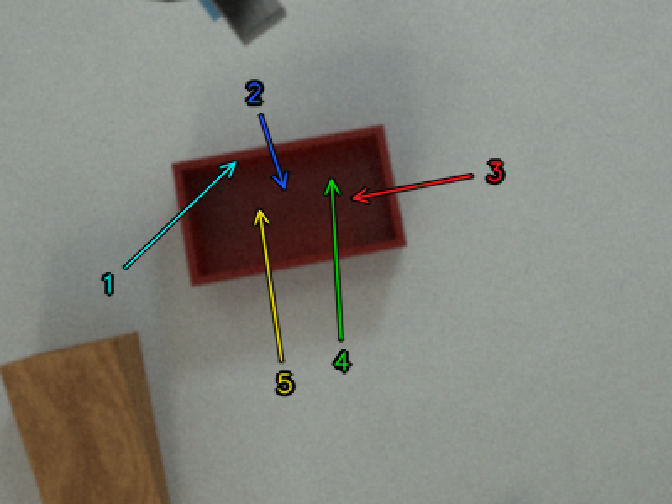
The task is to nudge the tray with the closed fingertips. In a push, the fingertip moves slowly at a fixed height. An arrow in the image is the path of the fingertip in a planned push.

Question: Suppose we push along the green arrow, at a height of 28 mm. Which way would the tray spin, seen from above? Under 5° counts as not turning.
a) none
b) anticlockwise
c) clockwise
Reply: b
